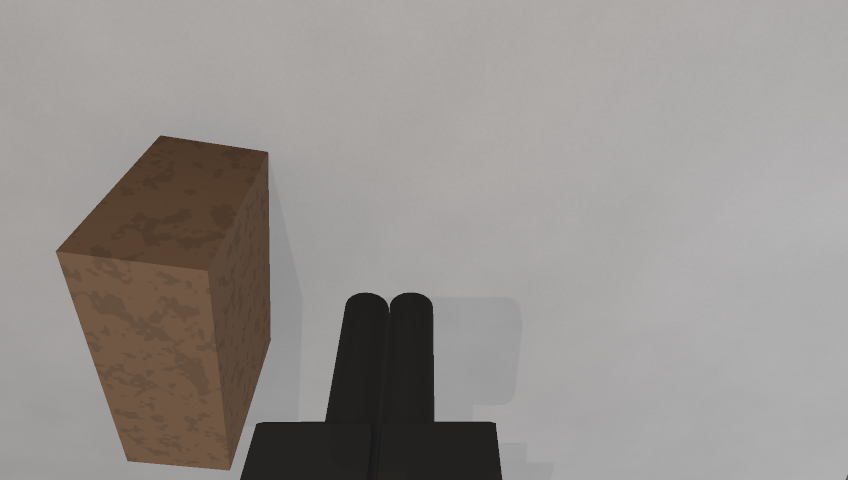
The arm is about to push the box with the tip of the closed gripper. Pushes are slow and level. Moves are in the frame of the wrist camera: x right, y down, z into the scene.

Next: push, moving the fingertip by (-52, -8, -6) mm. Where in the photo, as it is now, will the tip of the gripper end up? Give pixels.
(171, 289)

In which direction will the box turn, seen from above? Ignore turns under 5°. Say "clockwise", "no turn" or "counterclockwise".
counterclockwise

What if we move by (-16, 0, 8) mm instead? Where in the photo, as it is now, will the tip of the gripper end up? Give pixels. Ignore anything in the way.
(333, 312)

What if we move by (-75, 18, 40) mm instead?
(169, 353)
